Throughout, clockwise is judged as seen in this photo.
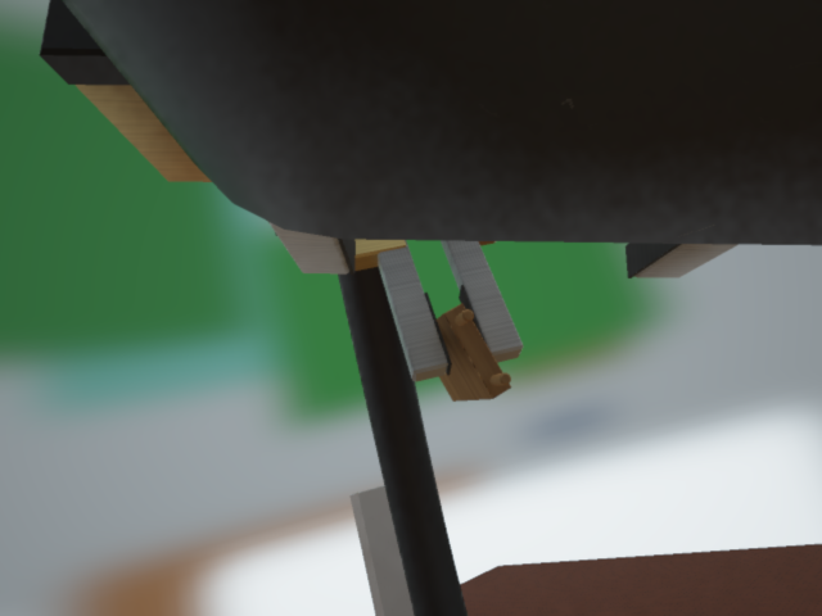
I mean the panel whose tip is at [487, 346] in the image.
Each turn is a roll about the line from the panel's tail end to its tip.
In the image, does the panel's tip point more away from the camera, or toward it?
Toward
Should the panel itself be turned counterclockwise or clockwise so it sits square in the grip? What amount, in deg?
Clockwise, 17 degrees
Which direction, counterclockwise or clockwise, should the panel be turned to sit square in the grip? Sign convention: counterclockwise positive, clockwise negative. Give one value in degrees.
-17
